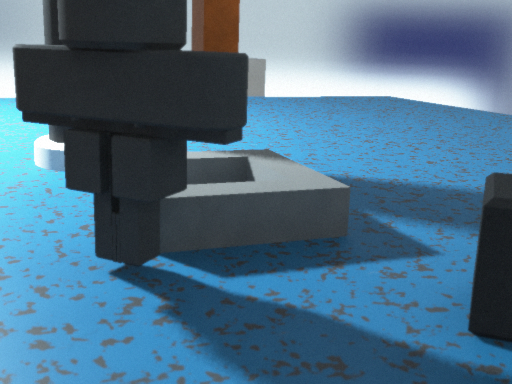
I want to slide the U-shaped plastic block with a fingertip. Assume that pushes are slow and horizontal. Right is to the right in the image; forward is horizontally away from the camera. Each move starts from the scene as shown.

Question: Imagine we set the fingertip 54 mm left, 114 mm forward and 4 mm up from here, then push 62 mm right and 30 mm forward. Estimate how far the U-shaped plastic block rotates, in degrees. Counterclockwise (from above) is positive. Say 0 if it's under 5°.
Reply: -25

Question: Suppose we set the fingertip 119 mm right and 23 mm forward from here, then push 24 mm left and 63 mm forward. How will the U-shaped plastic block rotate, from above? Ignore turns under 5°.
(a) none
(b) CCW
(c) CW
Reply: b

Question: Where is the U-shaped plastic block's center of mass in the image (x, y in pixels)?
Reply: (237, 190)

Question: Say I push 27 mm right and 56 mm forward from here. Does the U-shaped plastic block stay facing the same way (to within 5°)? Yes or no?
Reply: Yes

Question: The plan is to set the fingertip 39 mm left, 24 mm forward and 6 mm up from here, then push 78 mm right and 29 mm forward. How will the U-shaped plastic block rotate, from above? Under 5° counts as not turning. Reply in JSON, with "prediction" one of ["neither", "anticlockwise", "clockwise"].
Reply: {"prediction": "anticlockwise"}
